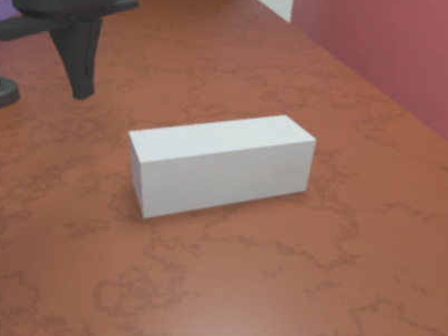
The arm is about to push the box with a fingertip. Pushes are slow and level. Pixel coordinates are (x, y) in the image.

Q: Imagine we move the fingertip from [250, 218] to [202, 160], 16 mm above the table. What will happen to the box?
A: It slides, and turns clockwise by about 35° (seen from above).
